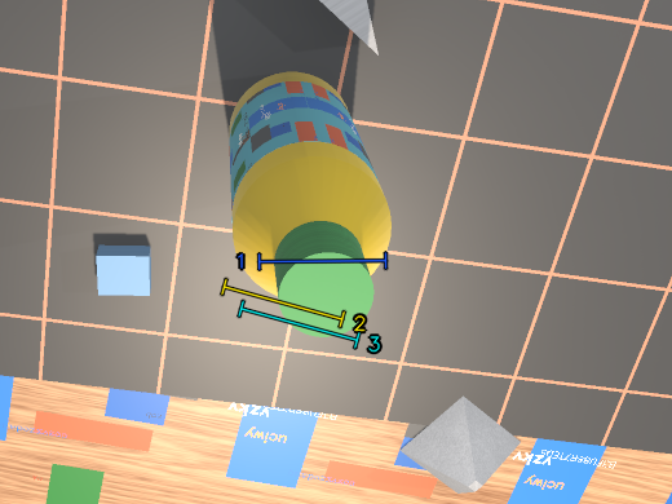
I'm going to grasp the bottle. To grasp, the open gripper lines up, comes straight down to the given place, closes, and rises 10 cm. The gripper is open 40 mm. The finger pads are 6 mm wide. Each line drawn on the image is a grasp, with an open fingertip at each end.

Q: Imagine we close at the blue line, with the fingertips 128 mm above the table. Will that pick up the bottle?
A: Yes.
